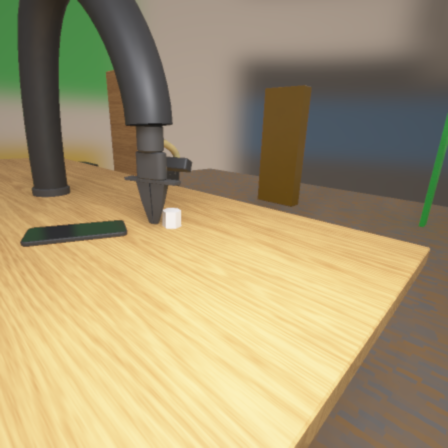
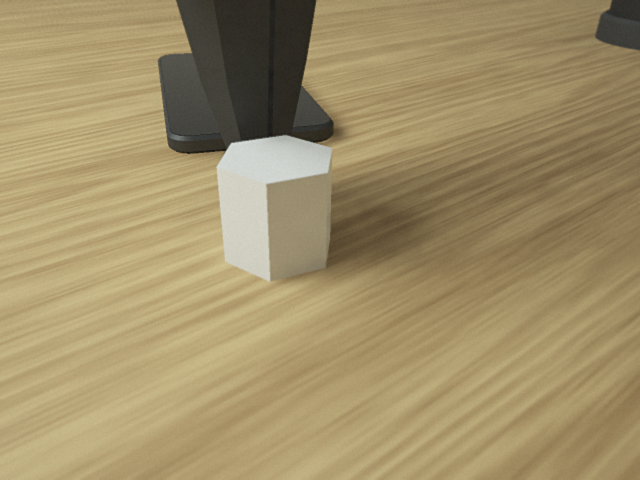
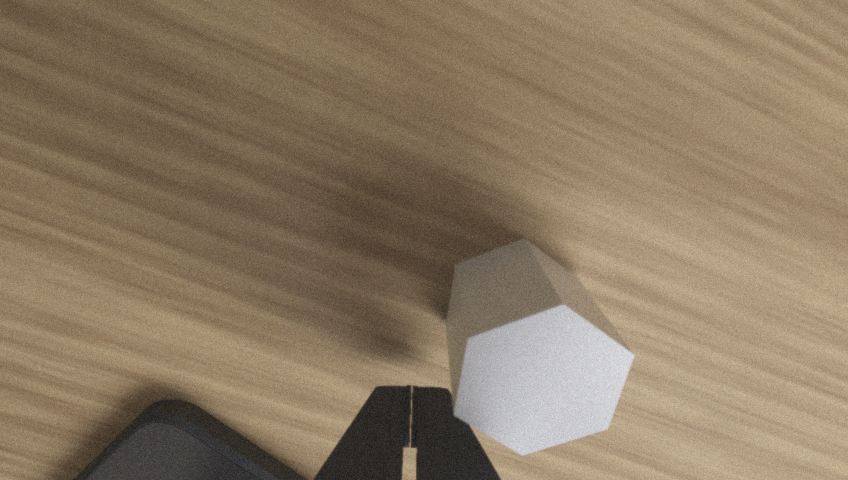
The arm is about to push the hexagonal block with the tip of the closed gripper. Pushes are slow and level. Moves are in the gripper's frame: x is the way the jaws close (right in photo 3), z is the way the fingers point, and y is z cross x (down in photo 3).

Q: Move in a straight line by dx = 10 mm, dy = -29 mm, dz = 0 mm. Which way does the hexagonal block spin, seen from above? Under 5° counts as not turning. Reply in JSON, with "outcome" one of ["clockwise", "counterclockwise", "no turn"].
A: {"outcome": "clockwise"}

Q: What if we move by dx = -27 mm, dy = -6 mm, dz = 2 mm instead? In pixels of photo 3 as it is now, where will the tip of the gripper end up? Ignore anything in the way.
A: (309, 366)

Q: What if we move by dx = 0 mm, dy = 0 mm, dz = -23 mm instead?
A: (409, 469)
